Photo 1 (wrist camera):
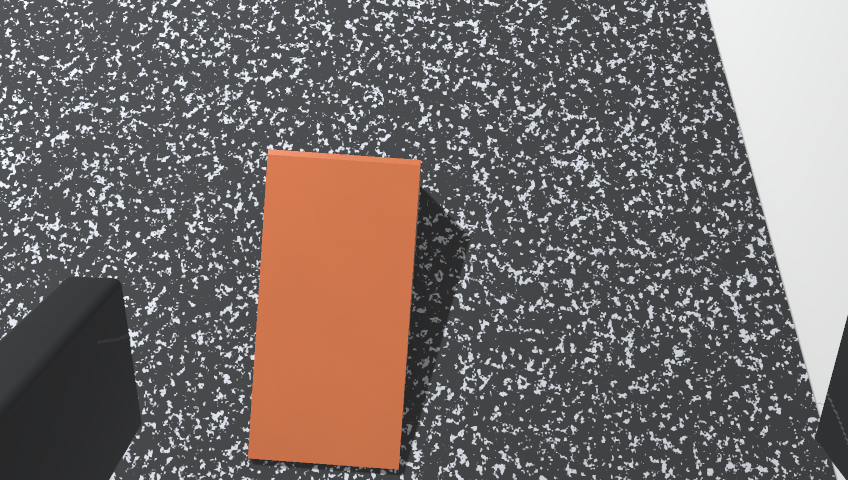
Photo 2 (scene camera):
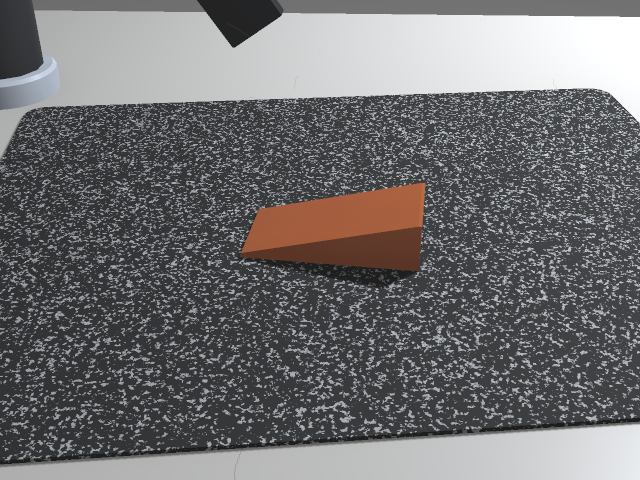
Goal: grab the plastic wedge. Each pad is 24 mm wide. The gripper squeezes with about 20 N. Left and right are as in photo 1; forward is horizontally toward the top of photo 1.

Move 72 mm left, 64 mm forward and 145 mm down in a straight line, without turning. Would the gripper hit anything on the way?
Yes.
